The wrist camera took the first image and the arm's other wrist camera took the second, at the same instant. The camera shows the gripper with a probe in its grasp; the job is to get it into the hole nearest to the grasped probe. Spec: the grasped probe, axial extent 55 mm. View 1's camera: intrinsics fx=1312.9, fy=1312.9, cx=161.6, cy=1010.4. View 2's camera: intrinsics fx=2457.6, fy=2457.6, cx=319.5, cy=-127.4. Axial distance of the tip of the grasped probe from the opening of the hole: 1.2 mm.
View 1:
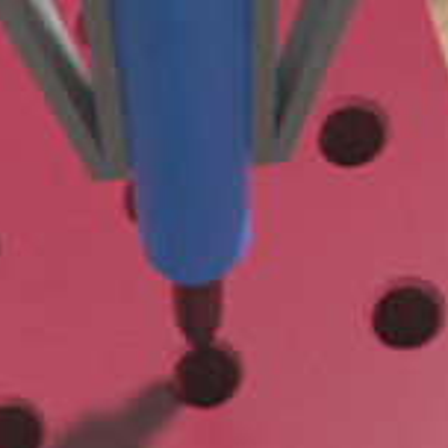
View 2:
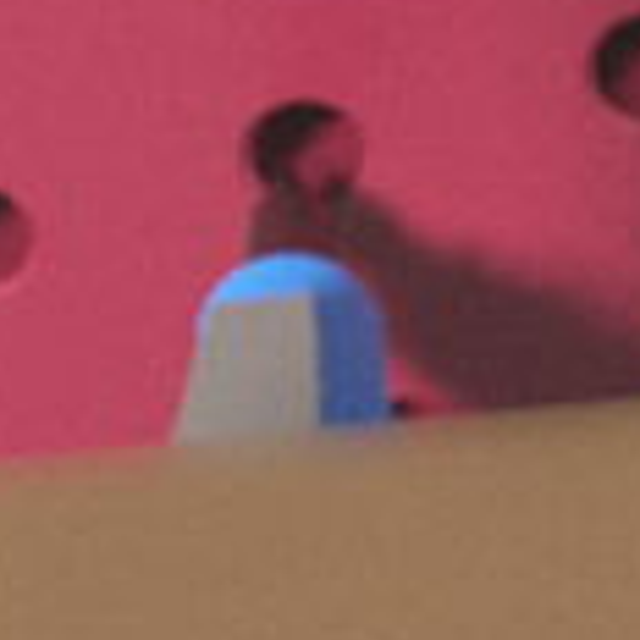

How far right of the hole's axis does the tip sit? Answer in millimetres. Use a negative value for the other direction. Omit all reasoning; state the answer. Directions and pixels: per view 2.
-0.9
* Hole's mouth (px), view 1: (204, 373)
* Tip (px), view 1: (201, 355)
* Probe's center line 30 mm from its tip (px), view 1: (185, 101)
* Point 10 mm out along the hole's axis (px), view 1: (196, 300)
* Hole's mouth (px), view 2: (306, 159)
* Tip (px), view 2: (287, 173)
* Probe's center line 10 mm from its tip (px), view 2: (289, 265)
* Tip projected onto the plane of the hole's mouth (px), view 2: (288, 162)
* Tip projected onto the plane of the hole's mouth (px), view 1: (202, 363)
